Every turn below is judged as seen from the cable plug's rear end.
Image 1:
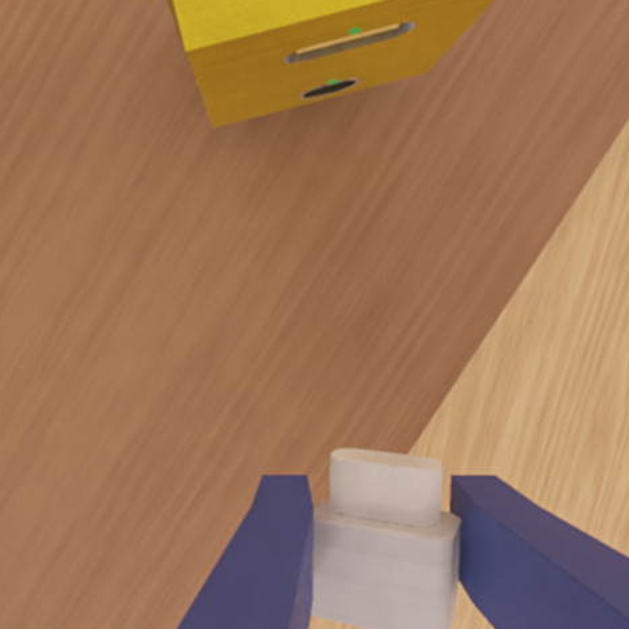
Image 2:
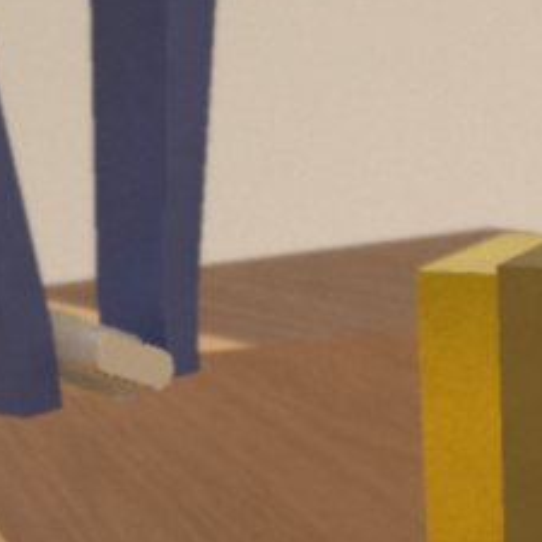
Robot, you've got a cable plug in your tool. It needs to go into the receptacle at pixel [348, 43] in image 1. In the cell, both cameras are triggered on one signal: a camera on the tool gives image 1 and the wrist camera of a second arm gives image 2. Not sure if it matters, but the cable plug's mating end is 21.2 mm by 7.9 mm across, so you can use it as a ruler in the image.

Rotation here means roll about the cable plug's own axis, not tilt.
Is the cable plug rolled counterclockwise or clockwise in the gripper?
Counterclockwise

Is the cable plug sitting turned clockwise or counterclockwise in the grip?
Counterclockwise
